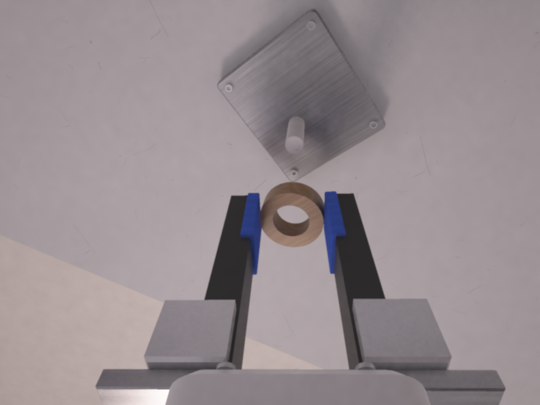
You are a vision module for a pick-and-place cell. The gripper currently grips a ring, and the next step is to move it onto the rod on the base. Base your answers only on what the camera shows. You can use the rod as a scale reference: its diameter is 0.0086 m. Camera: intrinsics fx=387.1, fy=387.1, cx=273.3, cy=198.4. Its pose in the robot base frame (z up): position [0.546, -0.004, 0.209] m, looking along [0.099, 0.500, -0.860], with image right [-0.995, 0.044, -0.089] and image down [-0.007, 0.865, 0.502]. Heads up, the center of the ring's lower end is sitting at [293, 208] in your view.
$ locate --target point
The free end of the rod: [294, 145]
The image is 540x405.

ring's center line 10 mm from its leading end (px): [291, 219]
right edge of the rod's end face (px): [303, 145]
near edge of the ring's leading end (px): [296, 181]
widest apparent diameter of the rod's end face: 18 px
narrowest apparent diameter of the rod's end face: 17 px
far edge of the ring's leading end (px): [291, 233]
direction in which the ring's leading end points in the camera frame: [0.17, -0.50, 0.85]
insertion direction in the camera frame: [0.09, -0.50, 0.86]
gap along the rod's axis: 4.7 mm
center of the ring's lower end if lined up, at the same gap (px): [293, 148]
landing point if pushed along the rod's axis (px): [294, 204]
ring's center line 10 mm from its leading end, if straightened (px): [293, 219]
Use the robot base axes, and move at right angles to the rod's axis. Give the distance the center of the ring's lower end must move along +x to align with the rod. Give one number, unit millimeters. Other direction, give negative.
-0.5
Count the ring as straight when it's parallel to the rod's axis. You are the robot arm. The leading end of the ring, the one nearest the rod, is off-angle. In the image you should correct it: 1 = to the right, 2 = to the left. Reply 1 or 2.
2
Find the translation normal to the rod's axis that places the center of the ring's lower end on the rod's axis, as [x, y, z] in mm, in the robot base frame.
[-0.5, -32.4, 0.0]
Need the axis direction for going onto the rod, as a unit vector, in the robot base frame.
[0.00, 0.00, -1.00]
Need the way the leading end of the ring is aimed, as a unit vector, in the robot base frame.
[-0.08, -0.01, -1.00]
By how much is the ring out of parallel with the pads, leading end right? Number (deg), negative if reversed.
+7.8
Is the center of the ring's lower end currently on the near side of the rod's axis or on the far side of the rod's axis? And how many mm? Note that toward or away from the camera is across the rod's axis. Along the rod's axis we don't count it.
32.2 mm to the far side
